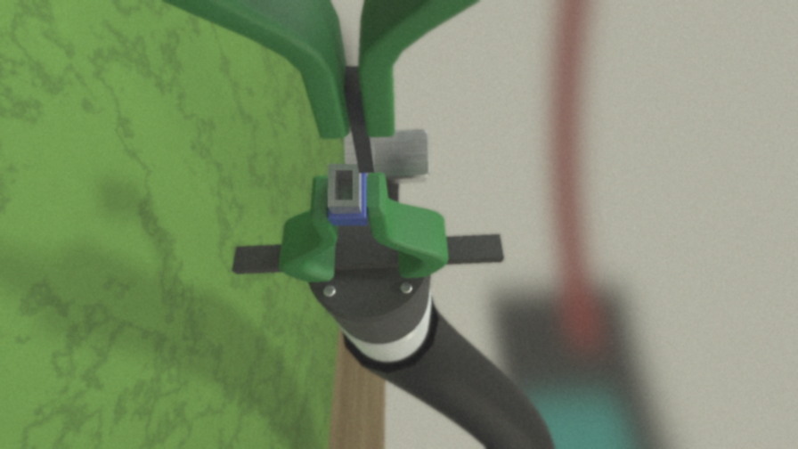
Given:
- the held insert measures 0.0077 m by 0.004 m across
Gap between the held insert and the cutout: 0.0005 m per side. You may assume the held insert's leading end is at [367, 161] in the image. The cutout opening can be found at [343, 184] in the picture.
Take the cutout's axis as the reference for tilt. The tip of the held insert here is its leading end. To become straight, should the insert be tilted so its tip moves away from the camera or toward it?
It should be tilted so its tip moves away from the camera.
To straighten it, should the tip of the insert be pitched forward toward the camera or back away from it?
The tip should be pitched back away from the camera.
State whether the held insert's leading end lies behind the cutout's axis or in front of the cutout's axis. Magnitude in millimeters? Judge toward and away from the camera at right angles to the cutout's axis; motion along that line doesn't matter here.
behind, 3 mm
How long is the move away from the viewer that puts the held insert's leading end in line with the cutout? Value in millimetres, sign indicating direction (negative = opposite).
-3
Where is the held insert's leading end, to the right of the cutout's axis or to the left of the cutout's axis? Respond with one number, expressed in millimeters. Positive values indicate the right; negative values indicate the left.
8
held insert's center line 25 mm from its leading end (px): [355, 85]
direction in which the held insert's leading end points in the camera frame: [0.02, 0.48, 0.87]
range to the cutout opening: 10.7 cm
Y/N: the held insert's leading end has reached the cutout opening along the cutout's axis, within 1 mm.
no
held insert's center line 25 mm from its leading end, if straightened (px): [362, 119]
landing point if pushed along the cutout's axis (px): [368, 170]
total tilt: 20 deg
